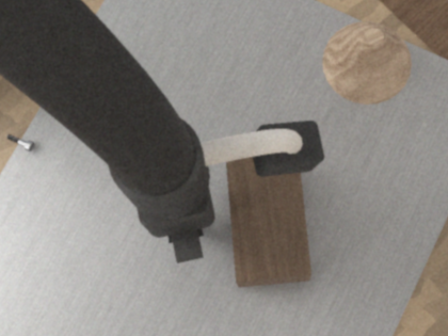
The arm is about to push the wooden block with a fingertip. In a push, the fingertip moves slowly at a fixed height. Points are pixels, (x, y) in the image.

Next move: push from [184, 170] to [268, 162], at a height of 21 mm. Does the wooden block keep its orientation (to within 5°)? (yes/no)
no
